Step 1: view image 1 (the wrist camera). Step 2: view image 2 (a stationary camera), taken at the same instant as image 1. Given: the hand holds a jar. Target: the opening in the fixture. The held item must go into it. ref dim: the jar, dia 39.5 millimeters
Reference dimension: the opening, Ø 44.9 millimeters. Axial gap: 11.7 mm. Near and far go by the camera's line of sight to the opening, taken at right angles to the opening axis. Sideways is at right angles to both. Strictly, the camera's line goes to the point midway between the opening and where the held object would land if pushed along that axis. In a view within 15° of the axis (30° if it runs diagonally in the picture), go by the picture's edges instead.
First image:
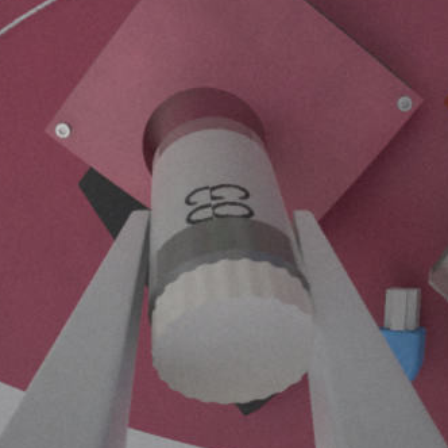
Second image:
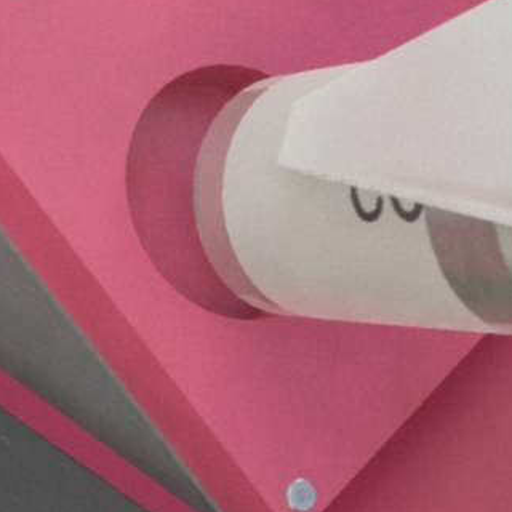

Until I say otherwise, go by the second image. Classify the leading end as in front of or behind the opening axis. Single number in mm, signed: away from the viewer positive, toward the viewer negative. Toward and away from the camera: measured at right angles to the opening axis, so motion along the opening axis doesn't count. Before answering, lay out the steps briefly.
The second image: leading end at (287, 197), opening at (242, 191)
The first image: leading end at (210, 166), opening at (204, 147)
Let g be the gap along the axis, d the offset away from the second image's camera, and s the offset downward in the second image
s ≈ 3.4 mm
In the second image it looks 6.8 mm out along the axis: 0.54 g + 0.84 d - 0.01 s = 6.8
In the first image it looks 6.2 mm out along the axis: 0.35 g - 0.58 d + 0.74 s = 6.2
Solving: g = 11.6 mm, d = 0.7 mm
Answer: 0.7
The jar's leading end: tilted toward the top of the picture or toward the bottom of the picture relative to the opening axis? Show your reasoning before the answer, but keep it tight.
Leading end at (287, 197)
20 mm back along its center line: (361, 194)
If it were straight, that would be at (356, 173)
The difference has a component of 21.4 px toward the bottom of the picture
At about 6.48 px/mm, that's 21.4 / 6.48 = 3.3 mm
Its tail end leans asin(3.3 / 20) = 9° that way, so its leading end points toward the top of the picture
Answer: up
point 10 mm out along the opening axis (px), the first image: (203, 158)
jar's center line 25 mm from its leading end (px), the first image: (216, 208)
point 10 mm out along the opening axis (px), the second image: (272, 180)
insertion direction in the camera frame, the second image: [-0.54, 0.07, 0.84]
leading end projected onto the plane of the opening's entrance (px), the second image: (252, 209)
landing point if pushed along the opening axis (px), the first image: (211, 154)
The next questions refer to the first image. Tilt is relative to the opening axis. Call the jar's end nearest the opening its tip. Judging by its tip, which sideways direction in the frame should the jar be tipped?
Right
